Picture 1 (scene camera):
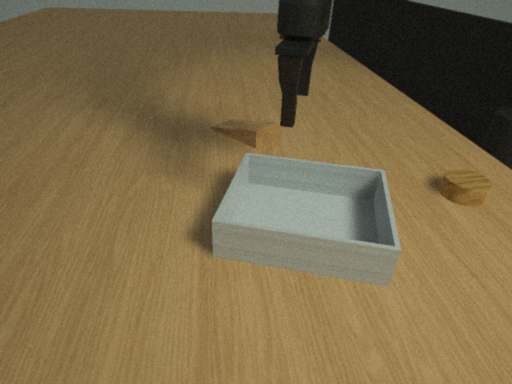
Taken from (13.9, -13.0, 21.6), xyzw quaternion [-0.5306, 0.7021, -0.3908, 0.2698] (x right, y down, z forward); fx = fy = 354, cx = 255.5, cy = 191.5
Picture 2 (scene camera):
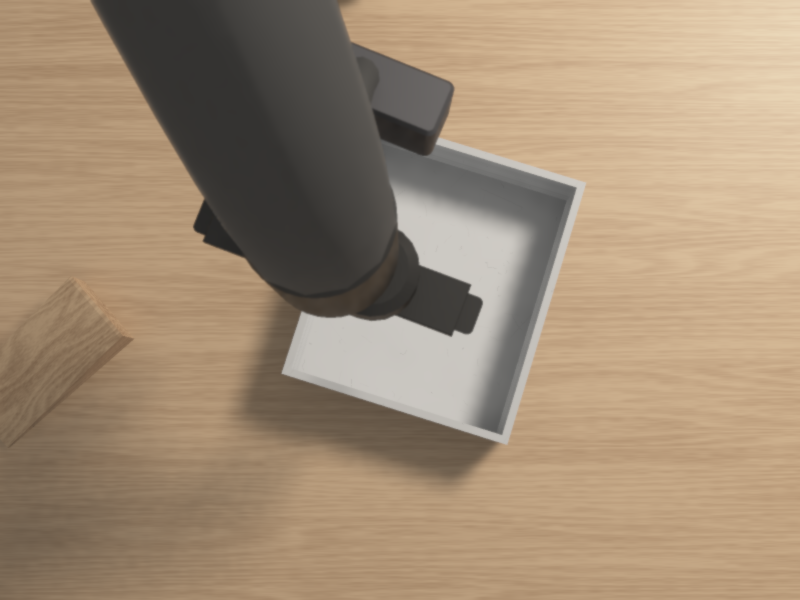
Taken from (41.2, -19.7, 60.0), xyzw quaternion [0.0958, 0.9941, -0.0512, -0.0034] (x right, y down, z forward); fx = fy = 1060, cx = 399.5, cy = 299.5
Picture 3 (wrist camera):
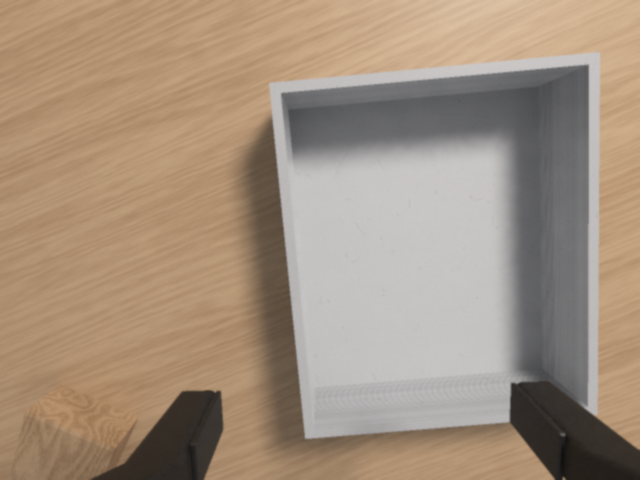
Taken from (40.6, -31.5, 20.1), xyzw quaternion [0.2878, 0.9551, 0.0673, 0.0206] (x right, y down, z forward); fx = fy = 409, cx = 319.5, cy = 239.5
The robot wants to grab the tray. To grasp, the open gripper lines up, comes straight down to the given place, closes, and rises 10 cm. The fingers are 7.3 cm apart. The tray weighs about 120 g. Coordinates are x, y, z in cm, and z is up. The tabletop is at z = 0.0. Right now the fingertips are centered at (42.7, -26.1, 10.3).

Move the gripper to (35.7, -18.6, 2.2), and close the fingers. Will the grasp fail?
No.

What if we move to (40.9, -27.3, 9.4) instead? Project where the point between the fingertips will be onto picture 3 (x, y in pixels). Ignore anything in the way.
(395, 314)

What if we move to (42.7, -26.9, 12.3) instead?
(356, 429)

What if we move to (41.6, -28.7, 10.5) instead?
(347, 302)

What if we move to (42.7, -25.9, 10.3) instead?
(370, 412)

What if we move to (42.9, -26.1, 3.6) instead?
(345, 320)

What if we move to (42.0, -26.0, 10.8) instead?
(394, 403)

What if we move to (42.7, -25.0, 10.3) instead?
(389, 439)

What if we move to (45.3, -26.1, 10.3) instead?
(282, 457)
